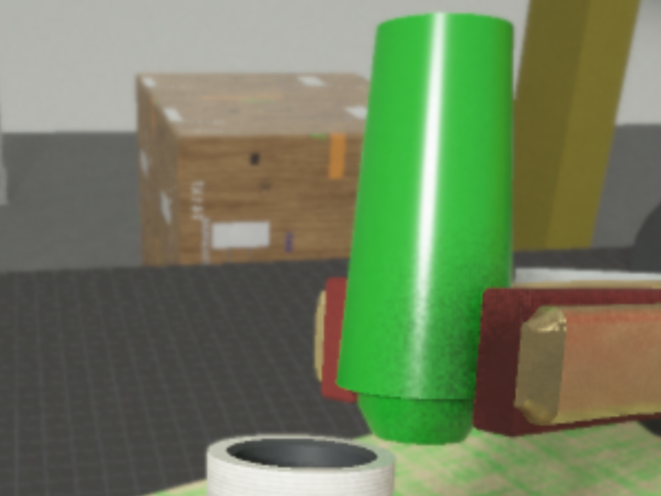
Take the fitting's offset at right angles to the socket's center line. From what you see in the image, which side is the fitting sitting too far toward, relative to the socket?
The right
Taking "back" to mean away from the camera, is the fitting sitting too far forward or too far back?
too far back
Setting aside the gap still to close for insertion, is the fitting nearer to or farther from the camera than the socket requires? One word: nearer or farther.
farther
